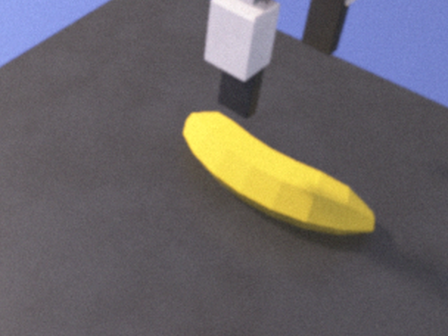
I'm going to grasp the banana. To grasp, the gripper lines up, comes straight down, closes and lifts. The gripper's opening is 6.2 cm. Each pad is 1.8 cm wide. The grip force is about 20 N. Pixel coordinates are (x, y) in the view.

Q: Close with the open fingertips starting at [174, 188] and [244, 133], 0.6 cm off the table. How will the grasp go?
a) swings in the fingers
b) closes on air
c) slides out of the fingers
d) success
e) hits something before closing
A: d
